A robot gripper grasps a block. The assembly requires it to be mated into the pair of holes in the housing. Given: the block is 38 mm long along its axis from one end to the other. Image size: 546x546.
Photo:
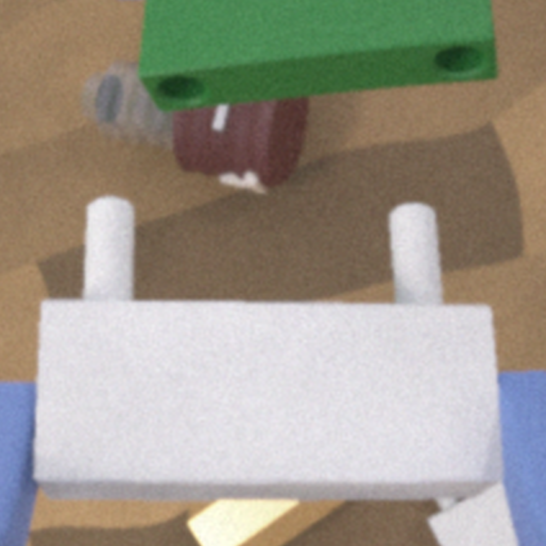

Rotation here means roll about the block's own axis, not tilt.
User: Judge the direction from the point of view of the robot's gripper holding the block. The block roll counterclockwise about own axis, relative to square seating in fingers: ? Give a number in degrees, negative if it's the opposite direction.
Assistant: -6
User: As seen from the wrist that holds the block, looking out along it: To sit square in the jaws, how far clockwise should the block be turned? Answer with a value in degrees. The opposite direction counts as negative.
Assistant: -6
